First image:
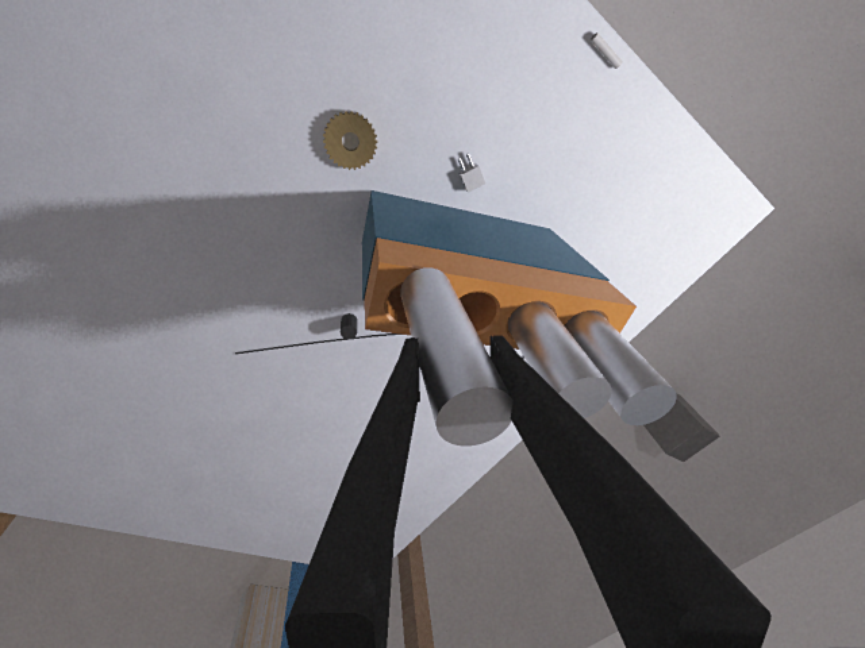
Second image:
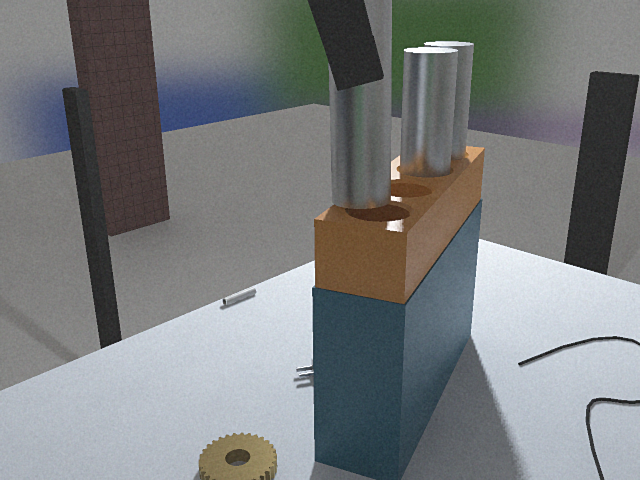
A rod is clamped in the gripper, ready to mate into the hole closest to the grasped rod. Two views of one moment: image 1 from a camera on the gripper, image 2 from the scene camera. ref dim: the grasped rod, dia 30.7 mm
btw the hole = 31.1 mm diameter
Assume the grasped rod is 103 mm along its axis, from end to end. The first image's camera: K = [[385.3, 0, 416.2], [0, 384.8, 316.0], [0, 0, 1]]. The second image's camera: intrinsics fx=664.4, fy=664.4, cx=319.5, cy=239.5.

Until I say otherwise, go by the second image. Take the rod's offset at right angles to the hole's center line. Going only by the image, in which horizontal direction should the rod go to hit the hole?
Rightward

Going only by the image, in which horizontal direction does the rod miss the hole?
Leftward

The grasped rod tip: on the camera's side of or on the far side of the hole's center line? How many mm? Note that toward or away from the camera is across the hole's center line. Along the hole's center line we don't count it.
Far side, 9 mm

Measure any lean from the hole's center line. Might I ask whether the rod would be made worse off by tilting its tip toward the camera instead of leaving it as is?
Yes

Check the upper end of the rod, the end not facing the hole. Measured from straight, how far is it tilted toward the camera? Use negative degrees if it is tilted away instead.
-2°
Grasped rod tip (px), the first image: (425, 291)
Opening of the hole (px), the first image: (412, 305)
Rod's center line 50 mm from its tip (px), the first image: (444, 338)
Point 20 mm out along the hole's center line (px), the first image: (416, 323)
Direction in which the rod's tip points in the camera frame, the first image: [-0.16, -0.52, 0.84]
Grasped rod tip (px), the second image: (361, 200)
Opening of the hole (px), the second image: (379, 210)
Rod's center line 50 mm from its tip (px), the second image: (360, 103)
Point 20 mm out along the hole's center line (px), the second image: (380, 171)
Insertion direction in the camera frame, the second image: [0.01, 0.93, 0.37]
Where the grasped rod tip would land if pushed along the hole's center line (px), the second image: (361, 203)
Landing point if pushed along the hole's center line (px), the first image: (425, 289)

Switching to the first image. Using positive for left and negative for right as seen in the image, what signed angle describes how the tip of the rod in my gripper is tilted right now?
3°
